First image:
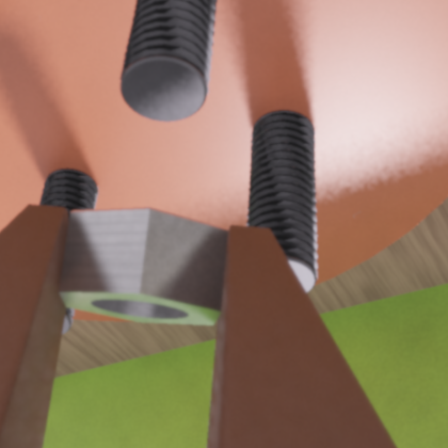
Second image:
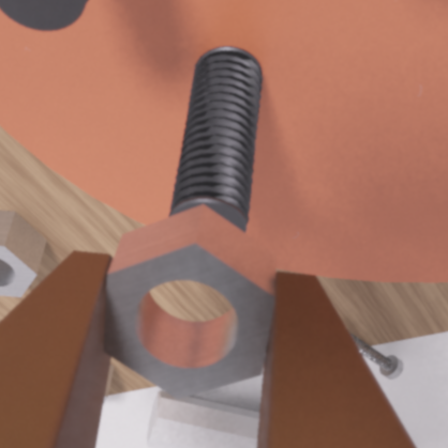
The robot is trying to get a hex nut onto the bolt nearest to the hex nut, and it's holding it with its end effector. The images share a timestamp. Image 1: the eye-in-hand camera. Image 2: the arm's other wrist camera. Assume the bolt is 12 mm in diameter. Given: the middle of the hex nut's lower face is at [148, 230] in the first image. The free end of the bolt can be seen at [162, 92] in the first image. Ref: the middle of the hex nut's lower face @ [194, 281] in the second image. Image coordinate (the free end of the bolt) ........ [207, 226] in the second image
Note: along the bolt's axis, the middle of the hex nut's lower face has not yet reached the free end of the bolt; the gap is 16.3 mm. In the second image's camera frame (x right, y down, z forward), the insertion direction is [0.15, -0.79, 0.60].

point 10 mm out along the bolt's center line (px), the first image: [154, 146]
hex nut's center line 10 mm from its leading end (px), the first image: [139, 307]
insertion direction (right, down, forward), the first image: [0.15, -0.76, 0.63]
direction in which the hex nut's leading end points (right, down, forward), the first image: [0.13, -0.95, 0.27]
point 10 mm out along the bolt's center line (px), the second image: [199, 281]
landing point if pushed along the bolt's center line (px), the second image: [207, 186]
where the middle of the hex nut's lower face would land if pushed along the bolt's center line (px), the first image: [162, 138]
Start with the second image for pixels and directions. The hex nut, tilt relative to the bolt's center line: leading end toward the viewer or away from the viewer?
away
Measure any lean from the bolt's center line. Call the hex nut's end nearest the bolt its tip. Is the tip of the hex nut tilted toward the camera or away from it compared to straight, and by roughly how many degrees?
Away from the camera, 24°
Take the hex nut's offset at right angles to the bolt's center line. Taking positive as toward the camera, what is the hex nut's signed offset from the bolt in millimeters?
+8.7 mm
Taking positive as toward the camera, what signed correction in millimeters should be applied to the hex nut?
-8.7 mm
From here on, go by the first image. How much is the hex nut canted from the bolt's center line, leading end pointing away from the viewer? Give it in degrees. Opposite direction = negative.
-24
